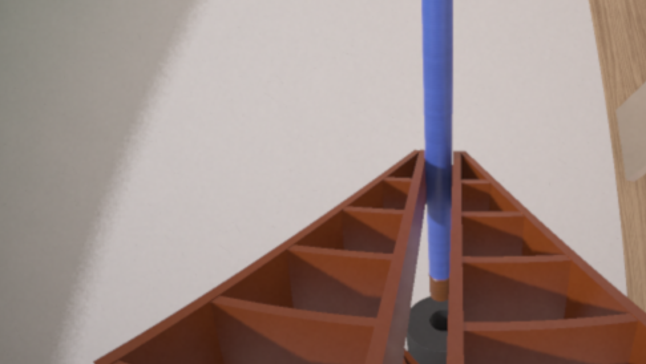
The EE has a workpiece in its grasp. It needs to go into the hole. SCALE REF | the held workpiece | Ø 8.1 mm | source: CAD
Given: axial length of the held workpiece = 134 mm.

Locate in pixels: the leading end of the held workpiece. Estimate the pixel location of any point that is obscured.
(441, 294)
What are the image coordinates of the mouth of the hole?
(443, 320)
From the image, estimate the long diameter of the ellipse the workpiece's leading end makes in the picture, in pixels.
17 px
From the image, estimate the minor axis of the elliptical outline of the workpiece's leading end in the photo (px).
12 px
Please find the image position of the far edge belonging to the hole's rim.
(443, 309)
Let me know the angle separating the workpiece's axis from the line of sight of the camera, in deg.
39°
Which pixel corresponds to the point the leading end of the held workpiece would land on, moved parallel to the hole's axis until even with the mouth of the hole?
(440, 312)
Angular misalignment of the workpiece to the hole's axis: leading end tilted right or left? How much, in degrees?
right, 1°
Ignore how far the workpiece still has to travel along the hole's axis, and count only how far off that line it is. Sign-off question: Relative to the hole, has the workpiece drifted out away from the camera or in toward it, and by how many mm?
Out away from the camera, 3.9 mm
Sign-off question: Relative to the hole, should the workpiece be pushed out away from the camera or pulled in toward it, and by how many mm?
In toward the camera, 3.9 mm
